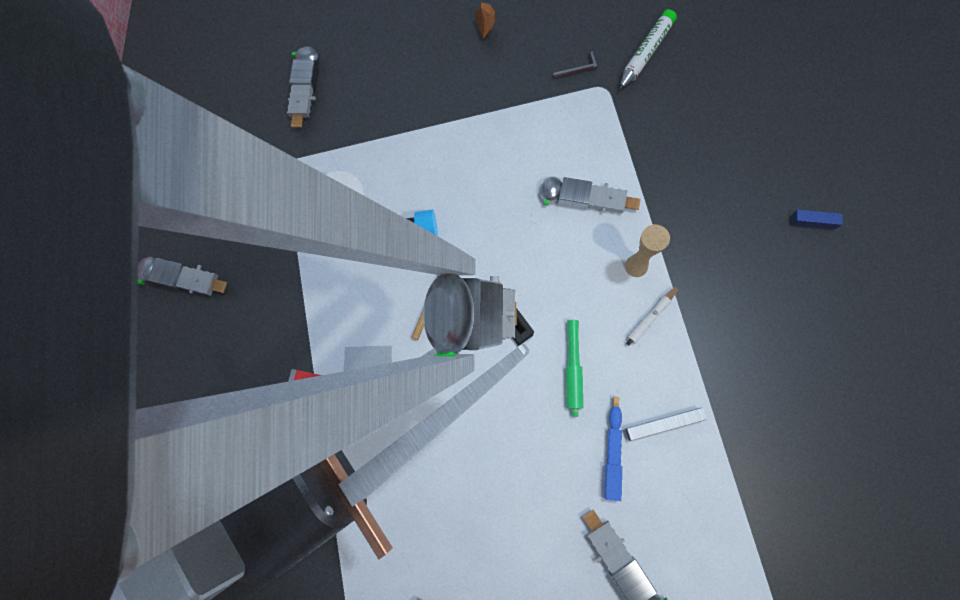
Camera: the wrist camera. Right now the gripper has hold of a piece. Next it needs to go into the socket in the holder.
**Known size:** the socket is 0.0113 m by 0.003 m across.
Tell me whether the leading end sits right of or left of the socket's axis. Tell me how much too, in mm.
0.5 mm left

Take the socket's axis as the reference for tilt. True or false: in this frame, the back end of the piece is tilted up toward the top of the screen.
False

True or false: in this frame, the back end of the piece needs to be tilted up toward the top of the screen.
True

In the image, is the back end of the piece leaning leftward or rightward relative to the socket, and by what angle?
Leftward, 15.2°

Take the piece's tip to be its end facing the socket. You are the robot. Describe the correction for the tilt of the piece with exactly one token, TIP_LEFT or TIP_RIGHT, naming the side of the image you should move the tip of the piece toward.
TIP_LEFT

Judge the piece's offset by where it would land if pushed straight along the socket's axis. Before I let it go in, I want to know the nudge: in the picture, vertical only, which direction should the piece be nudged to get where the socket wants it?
Down

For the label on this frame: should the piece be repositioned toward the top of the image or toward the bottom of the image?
Bottom

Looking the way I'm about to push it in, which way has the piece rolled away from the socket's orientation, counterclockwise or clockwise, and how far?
Clockwise, 38.3°.

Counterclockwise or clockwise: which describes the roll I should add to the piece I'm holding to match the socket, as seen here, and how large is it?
Counterclockwise, 38.3°.
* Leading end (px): (514, 313)
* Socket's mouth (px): (515, 322)
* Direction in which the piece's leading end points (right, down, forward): [0.31, 0.01, 0.95]

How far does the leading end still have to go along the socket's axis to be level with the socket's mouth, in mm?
Hard to tell from nearly end-on: about 0 to 24 mm. A look from the side would help.
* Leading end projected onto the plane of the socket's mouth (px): (514, 318)
